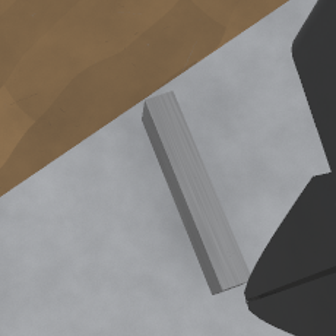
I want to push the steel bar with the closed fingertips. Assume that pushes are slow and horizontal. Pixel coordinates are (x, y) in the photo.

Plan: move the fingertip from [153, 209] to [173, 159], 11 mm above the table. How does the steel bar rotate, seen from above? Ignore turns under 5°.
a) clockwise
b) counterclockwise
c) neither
a

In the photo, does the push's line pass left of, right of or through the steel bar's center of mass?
Left of it

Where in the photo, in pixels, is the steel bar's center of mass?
[192, 193]

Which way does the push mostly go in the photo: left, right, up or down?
up
